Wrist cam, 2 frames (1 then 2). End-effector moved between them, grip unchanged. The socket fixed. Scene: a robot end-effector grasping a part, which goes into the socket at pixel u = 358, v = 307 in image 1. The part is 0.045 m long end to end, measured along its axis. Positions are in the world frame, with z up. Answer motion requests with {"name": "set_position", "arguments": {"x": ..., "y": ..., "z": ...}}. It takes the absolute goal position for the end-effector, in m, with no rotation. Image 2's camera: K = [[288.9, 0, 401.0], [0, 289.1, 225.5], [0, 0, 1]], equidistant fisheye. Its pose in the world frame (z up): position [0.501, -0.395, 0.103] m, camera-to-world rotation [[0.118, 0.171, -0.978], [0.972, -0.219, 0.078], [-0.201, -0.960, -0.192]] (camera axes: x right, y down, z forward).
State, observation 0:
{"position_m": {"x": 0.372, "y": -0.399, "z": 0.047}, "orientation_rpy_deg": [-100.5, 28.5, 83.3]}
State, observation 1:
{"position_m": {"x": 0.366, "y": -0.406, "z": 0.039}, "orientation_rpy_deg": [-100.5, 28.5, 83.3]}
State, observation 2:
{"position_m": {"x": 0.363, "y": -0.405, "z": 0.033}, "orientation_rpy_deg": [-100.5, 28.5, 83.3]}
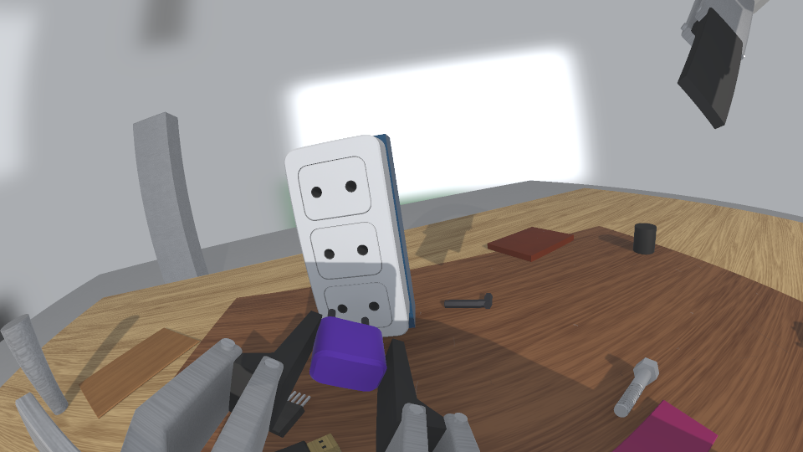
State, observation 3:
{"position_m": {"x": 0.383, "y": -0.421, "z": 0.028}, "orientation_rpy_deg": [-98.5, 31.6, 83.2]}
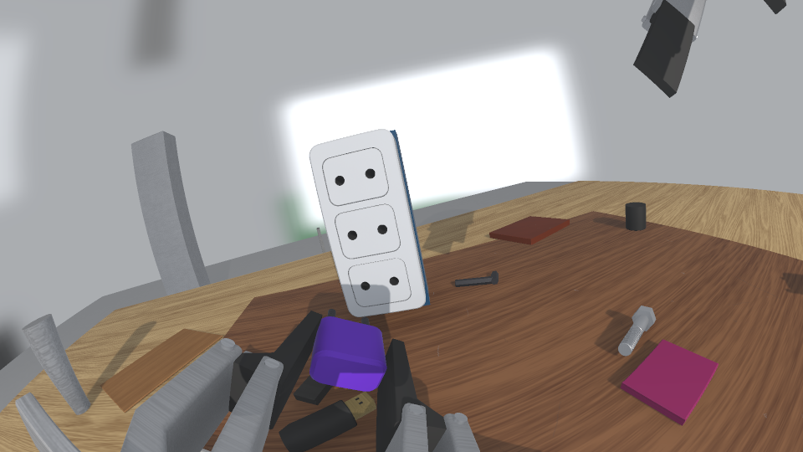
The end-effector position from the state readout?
{"x": 0.383, "y": -0.421, "z": 0.028}

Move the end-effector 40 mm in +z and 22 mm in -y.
{"name": "set_position", "arguments": {"x": 0.383, "y": -0.443, "z": 0.068}}
